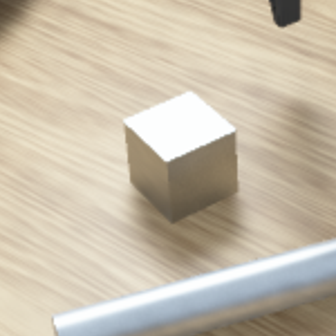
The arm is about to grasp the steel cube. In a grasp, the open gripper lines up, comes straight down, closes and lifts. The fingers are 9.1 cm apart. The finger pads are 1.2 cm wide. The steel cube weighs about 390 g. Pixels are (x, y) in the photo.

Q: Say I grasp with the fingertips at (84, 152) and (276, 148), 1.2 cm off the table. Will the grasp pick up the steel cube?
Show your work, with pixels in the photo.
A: Way in: clear.
The fingers overlap it by 2.5 cm from their tips.
They meet a corner or a slope.
That's too steep for friction to hold.
Answer: No
